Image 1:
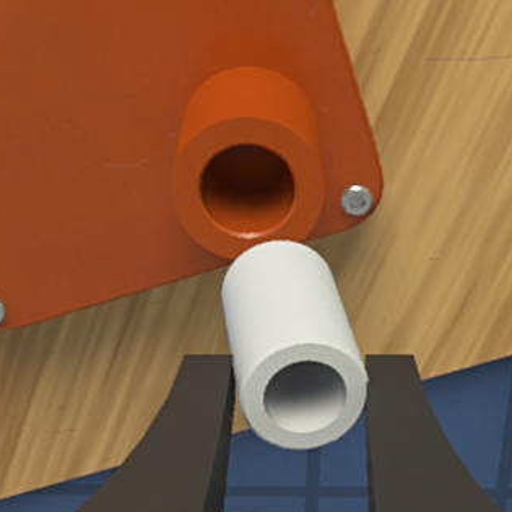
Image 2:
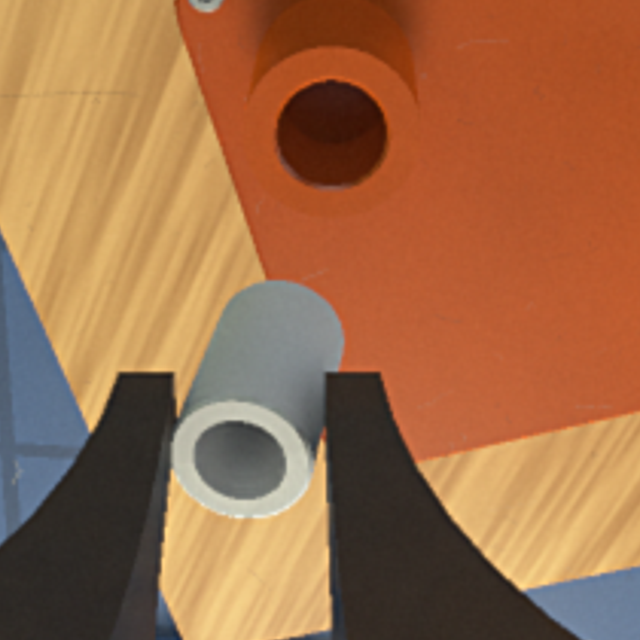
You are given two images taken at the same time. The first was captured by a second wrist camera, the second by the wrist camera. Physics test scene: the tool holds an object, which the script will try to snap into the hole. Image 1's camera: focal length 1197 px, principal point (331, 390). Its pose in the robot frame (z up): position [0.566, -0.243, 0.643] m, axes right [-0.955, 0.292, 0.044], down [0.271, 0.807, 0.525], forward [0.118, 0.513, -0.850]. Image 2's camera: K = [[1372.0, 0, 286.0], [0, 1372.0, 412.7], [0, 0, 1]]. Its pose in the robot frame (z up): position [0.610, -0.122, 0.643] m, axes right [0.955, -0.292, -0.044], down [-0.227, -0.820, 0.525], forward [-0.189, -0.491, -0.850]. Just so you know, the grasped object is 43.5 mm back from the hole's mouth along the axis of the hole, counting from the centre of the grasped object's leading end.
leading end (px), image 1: (278, 292)
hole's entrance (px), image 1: (247, 191)
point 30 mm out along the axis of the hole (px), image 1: (243, 283)
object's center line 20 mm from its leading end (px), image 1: (301, 383)
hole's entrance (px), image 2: (331, 135)
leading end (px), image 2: (280, 337)
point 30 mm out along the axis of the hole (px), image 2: (327, 234)
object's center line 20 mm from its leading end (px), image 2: (245, 444)
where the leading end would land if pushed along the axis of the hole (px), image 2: (296, 175)
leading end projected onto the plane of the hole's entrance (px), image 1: (276, 155)

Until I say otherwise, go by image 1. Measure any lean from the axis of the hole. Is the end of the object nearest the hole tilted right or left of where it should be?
left

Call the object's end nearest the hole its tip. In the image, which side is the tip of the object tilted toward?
Left

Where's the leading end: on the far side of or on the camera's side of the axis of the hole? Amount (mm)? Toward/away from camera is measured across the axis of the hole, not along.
camera's side, 5.6 mm

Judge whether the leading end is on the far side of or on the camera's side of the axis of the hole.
camera's side

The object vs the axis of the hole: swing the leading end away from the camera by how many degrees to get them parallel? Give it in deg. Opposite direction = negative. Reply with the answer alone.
0
